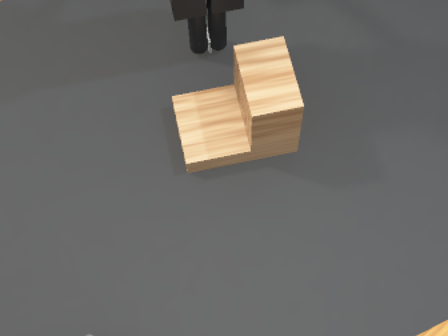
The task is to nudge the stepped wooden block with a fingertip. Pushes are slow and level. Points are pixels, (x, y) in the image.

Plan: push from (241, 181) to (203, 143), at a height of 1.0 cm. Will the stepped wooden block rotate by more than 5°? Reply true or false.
true
